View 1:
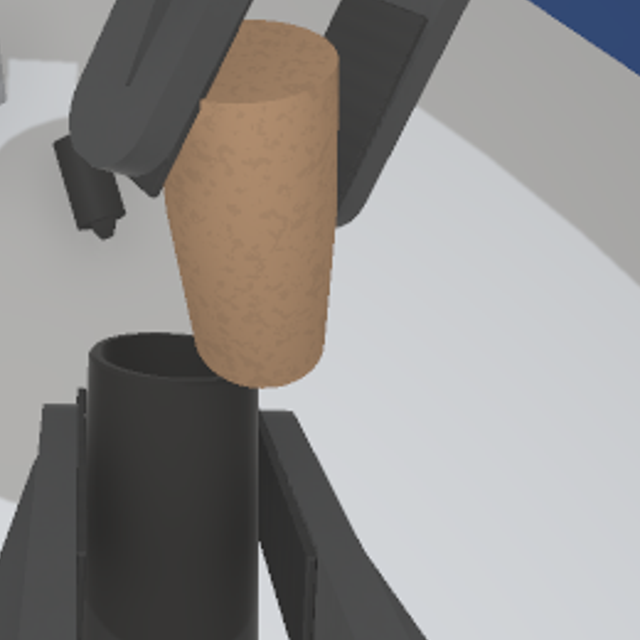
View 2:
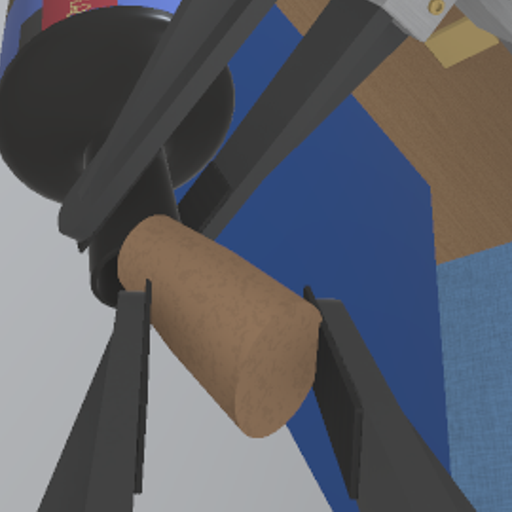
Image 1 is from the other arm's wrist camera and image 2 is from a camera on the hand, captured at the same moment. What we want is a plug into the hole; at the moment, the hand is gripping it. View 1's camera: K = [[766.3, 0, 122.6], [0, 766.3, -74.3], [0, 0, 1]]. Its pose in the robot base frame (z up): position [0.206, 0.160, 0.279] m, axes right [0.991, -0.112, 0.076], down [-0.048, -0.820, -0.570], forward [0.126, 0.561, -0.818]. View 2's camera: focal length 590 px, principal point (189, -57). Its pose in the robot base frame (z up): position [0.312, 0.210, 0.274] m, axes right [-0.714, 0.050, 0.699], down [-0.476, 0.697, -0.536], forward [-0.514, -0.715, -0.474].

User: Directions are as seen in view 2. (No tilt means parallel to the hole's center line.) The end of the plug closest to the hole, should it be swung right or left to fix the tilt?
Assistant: It should be swung right.
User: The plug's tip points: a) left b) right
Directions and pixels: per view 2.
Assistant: a
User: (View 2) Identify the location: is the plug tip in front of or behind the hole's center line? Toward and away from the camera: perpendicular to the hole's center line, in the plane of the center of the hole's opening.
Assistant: In front
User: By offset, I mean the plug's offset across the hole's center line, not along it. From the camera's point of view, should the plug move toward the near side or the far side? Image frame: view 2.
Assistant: Toward the far side.
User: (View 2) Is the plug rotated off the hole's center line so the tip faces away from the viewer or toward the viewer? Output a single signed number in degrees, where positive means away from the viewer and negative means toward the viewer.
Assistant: 13.4
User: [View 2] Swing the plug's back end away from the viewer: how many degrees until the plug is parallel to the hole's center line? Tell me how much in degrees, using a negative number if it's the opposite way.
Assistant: 13.4
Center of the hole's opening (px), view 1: (173, 354)
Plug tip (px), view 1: (258, 333)
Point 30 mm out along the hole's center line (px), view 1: (180, 108)
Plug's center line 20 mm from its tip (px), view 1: (248, 180)
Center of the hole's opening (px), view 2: (141, 277)
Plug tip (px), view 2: (149, 252)
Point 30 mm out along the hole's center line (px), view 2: (164, 442)
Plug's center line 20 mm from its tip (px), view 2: (217, 312)
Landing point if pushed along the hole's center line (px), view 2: (145, 230)
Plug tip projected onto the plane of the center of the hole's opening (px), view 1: (258, 384)
